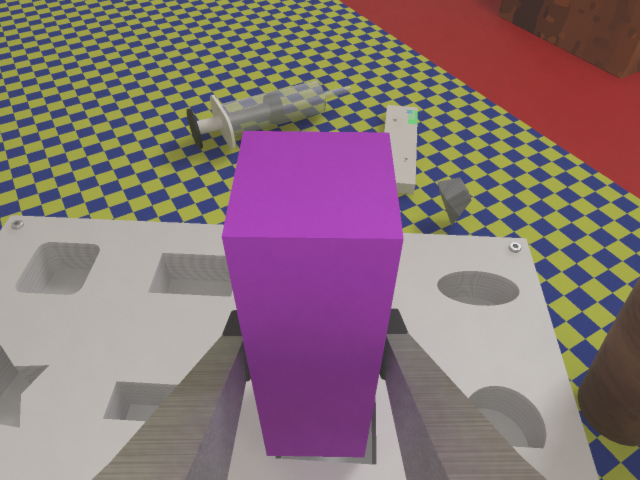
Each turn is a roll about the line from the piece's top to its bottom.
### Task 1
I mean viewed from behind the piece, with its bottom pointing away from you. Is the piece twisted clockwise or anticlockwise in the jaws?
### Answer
clockwise
